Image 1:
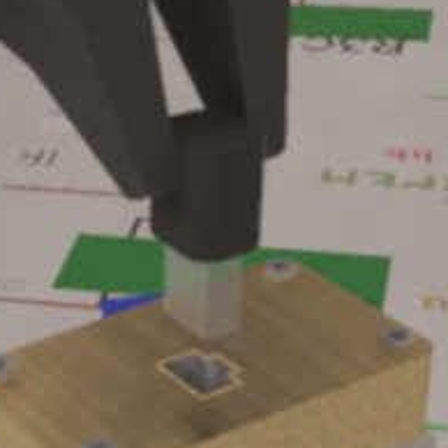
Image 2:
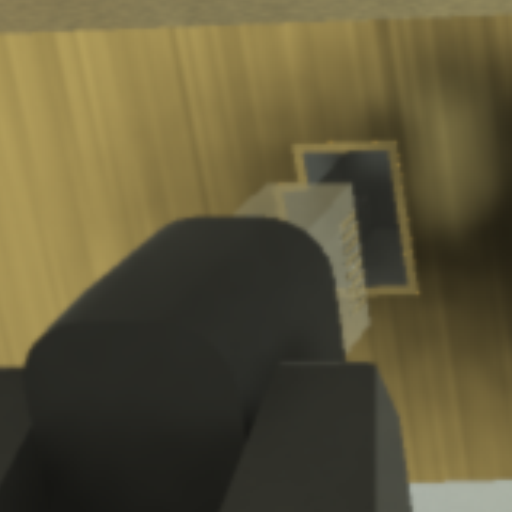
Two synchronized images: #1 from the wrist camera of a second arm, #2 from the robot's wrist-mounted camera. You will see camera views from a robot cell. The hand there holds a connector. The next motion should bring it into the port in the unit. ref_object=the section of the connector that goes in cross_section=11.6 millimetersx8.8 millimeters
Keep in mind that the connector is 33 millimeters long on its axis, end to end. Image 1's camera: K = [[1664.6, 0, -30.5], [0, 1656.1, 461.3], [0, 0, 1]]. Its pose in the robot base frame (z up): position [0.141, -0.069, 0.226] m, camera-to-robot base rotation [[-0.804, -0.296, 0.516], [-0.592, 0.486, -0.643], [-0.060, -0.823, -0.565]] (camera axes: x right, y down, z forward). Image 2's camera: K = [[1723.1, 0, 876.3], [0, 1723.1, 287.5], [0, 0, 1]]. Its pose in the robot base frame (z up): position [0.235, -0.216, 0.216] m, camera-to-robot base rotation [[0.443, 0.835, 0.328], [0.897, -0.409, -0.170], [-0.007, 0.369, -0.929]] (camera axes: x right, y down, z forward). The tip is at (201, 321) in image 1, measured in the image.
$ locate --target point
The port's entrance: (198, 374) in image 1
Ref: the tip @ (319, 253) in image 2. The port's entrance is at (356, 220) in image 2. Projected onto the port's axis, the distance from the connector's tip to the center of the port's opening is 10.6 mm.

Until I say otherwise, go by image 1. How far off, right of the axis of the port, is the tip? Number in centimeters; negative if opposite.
0.03
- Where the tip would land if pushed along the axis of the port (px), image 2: (358, 209)
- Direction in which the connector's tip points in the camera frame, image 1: [0.05, 0.83, 0.56]
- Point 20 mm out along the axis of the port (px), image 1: (200, 268)

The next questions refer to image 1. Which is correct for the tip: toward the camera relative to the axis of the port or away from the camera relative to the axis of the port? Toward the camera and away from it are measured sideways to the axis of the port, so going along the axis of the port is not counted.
Toward
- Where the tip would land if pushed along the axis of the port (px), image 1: (199, 377)
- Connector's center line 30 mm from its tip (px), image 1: (207, 150)
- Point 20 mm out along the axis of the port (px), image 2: (277, 310)

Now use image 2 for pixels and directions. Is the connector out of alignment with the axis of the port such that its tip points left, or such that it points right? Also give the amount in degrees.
Right, 0.9°

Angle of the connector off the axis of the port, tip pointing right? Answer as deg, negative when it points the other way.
0.9
